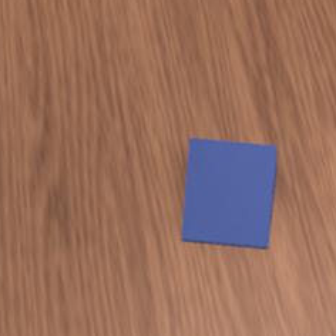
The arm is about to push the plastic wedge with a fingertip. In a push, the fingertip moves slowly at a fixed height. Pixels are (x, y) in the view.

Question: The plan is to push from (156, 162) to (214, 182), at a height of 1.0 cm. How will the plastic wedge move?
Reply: It slides along with almost no turn.
